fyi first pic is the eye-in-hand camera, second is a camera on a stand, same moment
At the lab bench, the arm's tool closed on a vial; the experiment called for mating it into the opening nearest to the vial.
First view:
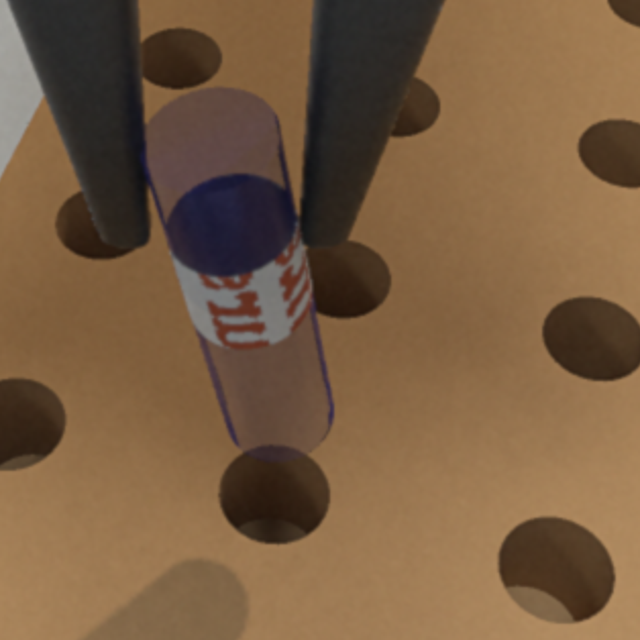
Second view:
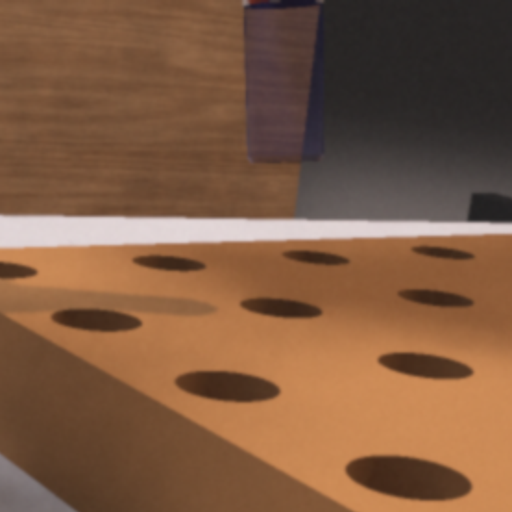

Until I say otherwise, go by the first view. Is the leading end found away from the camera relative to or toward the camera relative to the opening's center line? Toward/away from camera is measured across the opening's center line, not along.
Toward

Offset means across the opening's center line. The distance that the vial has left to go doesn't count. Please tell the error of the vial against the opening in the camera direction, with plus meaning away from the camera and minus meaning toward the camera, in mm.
-3 mm

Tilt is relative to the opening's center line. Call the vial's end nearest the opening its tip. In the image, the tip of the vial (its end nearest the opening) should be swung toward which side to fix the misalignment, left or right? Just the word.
left

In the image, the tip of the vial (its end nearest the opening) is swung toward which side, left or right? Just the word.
right
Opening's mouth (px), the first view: (274, 493)
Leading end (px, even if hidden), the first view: (281, 418)
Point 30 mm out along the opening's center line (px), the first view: (283, 358)
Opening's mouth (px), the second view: (281, 307)
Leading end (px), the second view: (285, 162)
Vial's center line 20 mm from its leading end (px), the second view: (283, 22)
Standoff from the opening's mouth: 0.023 m
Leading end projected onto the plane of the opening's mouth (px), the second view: (268, 310)
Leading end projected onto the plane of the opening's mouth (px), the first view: (274, 517)
